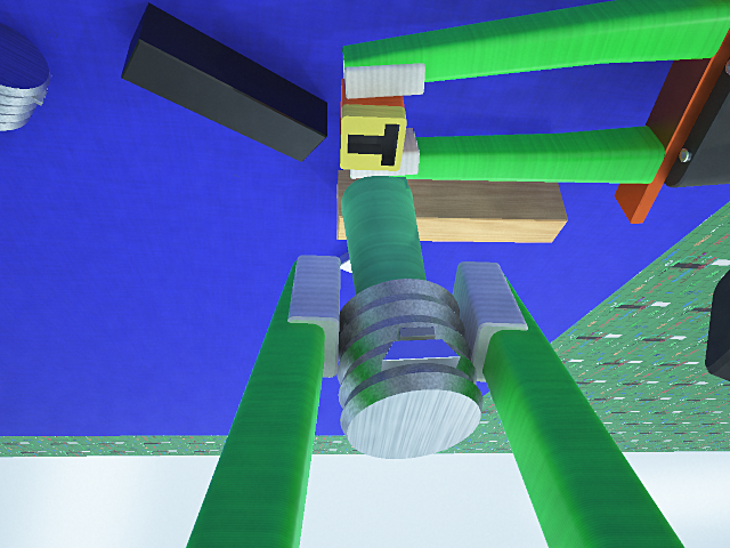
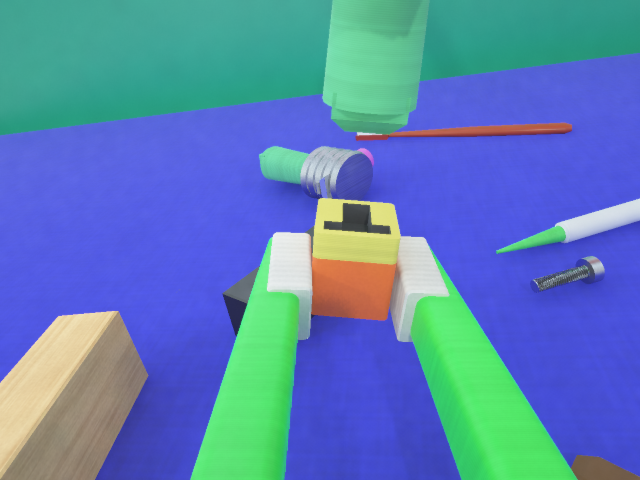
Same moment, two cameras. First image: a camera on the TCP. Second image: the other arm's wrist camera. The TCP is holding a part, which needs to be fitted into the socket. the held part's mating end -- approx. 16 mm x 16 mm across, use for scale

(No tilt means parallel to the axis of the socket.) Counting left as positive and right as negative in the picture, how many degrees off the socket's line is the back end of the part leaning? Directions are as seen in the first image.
-3°
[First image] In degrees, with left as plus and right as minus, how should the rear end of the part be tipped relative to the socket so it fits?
+3°
